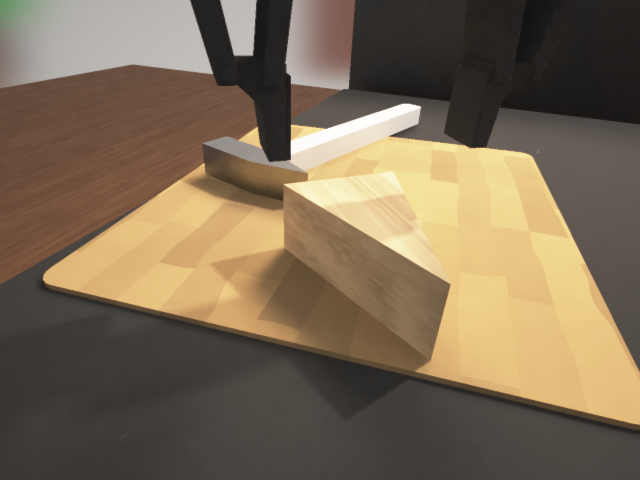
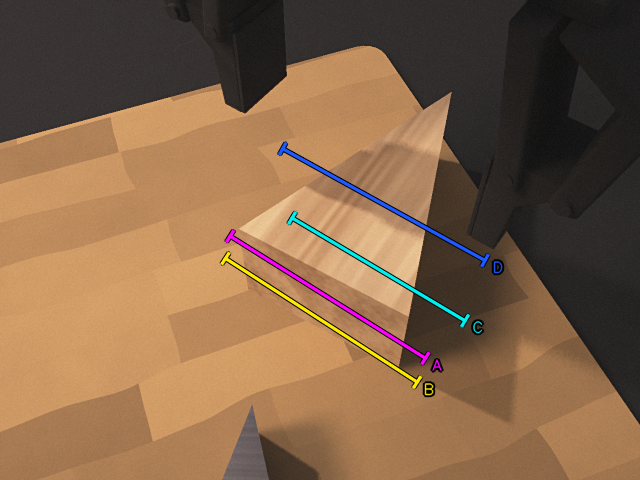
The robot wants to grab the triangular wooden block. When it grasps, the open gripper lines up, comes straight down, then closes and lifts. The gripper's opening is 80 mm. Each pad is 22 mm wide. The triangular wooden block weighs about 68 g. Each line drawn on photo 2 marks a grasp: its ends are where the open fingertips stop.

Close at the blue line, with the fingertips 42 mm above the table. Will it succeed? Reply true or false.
false

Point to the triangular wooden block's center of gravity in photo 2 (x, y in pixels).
(366, 236)
